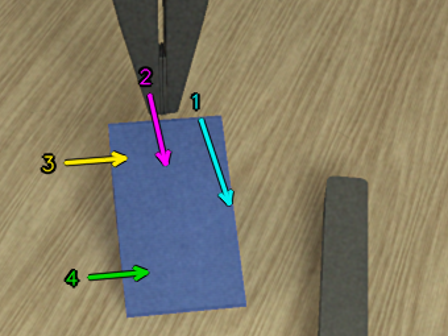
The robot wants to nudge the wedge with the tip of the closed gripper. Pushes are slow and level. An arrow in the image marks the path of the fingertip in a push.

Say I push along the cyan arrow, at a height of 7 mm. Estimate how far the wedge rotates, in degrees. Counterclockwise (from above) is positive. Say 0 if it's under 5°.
-21
